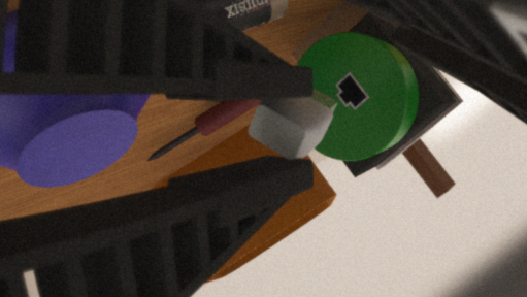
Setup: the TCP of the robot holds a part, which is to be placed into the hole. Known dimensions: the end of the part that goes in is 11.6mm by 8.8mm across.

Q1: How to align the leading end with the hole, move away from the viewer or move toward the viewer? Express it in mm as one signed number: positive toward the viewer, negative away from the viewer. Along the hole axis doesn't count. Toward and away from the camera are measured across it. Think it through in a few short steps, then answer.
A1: Leading end at (319, 101), hole at (352, 91)
Gap along the axis ≈ 35.5 mm
Pushed straight in, it lands at (358, 98)
Its miss has a component of 6.3 px toward the viewer
Scale that way ≈ 2.26 px/mm
Offset = 6.3 / 2.26 = 2.8 mm
So: -2.8
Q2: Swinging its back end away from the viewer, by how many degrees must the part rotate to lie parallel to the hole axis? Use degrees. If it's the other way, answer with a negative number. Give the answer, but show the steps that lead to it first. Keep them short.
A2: Leading end at (319, 101)
30 mm back along its center line: (281, 128)
If it were straight, that would be at (267, 105)
The difference has a component of 11.7 px toward the viewer
At about 3.15 px/mm, that's 11.7 / 3.15 = 3.7 mm
Its back end leans asin(3.7 / 30) = 7° that way, so its leading end points away from the viewer
So: 7
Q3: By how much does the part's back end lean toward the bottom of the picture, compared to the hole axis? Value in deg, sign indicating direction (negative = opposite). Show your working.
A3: Leading end at (319, 101)
30 mm back along its center line: (281, 128)
If it were straight, that would be at (267, 105)
The difference has a component of 23.7 px toward the bottom of the picture
At about 3.8 px/mm, that's 23.7 / 3.8 = 6.2 mm
Its back end leans asin(6.2 / 30) = 12° that way, so its leading end points toward the top of the picture
So: 12
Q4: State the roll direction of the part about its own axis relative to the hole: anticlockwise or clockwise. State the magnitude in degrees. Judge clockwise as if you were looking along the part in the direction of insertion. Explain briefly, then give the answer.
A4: Across its leading end, its midline runs from (304, 93) to (334, 110)
Matched to the hole, that would run from (307, 88) to (330, 114)
So it's rolled about 20° anticlockwise
So: 20 deg anticlockwise
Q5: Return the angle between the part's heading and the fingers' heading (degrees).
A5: 14
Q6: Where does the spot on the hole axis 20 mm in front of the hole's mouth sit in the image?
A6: (331, 91)
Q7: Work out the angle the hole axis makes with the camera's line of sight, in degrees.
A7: 23
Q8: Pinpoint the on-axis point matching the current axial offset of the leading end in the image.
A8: (311, 91)
